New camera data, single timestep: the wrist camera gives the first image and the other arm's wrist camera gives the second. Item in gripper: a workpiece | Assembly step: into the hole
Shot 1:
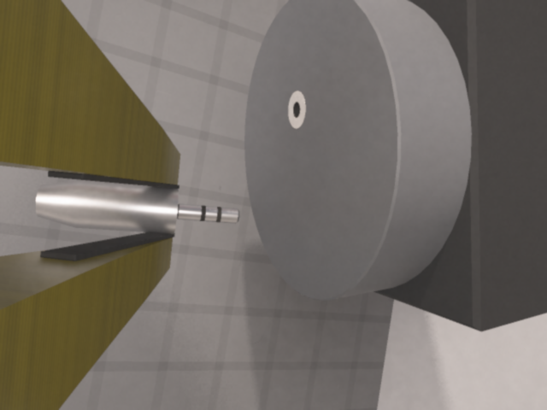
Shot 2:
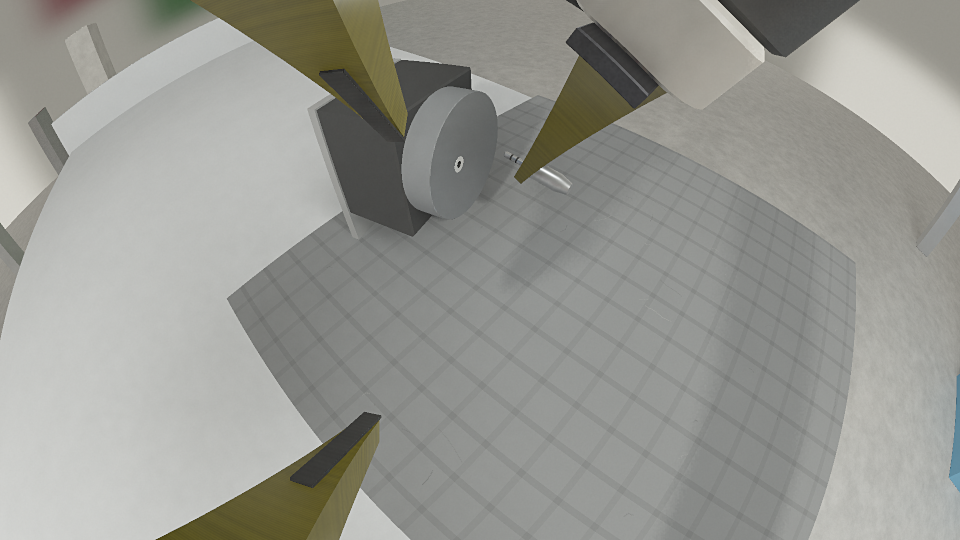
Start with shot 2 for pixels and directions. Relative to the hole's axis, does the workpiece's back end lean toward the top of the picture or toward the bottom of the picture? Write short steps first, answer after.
Tip at [504, 153]
30 mm back along its center line: [552, 179]
If it were straight, that would be at [557, 168]
The difference has a component of 11.8 px toward the bottom of the picture
At about 1.91 px/mm, that's 11.8 / 1.91 = 6.2 mm
Its back end leans asin(6.2 / 30) = 12° that way, so its tip points toward the top of the picture
Answer: Down

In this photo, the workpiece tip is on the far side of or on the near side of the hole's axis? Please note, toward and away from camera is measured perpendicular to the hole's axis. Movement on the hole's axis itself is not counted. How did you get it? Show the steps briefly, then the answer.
Shot 2: tip at [504, 153], hole at [459, 164]
Shot 1: tip at [238, 216], hole at [296, 109]
Let g be the gap along the axis, d the offset away from shot 2's camera, and s the offset downward in shot 2
s ≈ -11.8 mm
In shot 2 it looks 22.2 mm out along the axis: 0.89 g + 0.46 d + 0.02 s = 22.2
In shot 1 it looks 24.2 mm across the axis (down is positive): 0.88 d - 0.47 s = 24.2
Solving: g = 14.3 mm, d = 21.2 mm
Answer: Far side

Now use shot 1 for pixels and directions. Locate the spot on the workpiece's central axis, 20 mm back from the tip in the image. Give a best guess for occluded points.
[147, 209]

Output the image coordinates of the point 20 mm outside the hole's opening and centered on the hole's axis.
[213, 107]

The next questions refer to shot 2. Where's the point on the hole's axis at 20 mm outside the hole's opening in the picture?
[494, 174]

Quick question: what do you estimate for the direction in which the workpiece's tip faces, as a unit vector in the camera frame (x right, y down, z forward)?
[-0.79, -0.54, 0.28]

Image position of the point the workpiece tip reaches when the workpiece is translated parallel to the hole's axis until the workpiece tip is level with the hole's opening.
[481, 147]

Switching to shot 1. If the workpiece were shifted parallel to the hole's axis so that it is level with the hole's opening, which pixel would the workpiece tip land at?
[293, 211]
